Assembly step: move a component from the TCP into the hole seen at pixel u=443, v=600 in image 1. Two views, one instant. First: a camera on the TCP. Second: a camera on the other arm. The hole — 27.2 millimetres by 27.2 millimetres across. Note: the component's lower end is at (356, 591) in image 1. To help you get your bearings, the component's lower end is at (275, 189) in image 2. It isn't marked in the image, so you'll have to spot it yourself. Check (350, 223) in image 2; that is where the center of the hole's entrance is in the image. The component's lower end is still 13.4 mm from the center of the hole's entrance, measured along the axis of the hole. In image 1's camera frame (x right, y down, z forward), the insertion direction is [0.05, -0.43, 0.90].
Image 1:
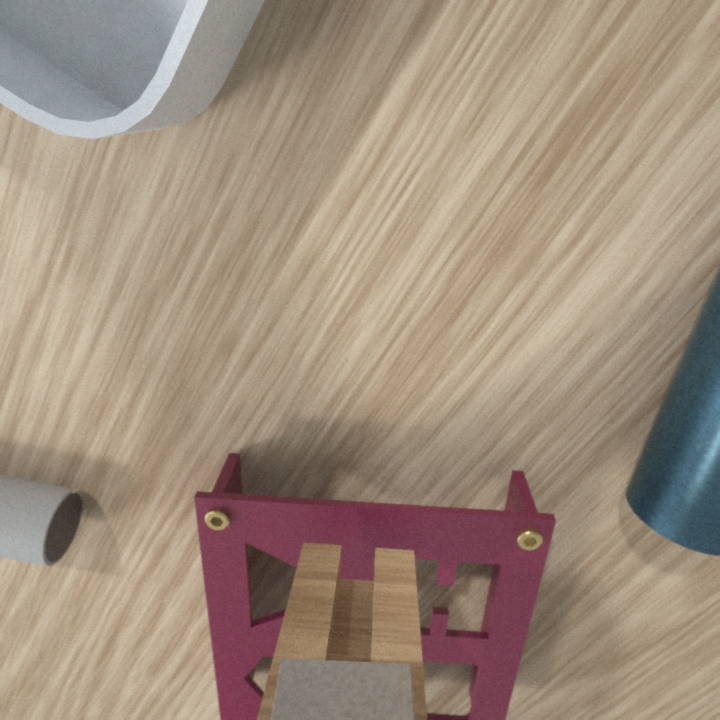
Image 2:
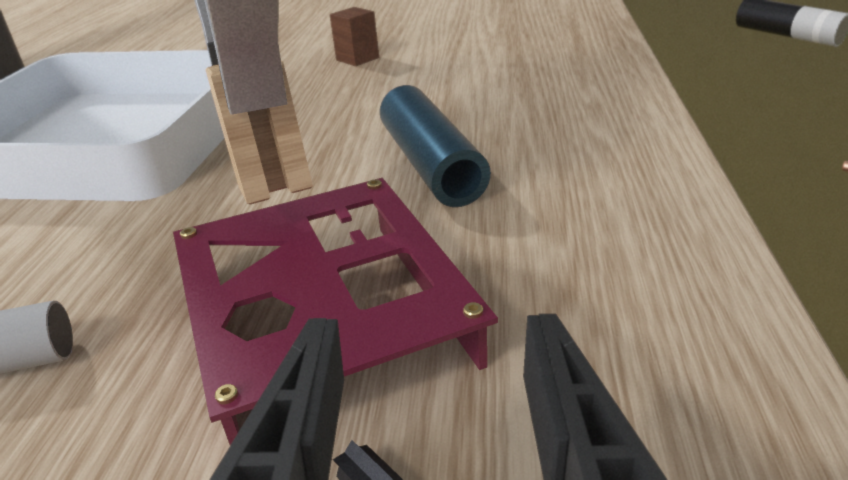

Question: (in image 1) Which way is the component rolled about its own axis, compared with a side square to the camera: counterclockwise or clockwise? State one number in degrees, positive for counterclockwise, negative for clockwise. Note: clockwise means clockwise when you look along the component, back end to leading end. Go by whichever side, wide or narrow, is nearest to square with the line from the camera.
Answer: 2

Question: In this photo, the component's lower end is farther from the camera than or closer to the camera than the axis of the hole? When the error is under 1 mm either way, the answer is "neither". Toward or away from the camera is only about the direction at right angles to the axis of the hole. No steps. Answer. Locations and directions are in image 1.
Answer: Closer

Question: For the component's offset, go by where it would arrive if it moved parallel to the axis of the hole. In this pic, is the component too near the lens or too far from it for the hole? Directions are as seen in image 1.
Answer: Too near

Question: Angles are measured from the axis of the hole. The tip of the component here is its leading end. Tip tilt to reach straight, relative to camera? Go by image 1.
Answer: 11° toward the camera.

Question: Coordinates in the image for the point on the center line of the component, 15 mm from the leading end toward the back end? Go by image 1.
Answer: (351, 641)

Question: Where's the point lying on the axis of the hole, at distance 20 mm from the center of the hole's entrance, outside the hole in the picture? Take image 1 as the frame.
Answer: (451, 673)

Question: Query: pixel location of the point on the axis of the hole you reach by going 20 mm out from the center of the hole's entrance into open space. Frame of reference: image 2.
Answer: (342, 176)

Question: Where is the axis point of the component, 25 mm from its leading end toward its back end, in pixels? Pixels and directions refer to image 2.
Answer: (258, 123)

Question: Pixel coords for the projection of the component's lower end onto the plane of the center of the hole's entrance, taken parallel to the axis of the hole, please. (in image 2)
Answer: (282, 219)

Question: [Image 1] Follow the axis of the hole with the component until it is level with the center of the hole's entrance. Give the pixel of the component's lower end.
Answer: (359, 547)

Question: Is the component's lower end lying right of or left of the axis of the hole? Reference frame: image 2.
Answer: Left
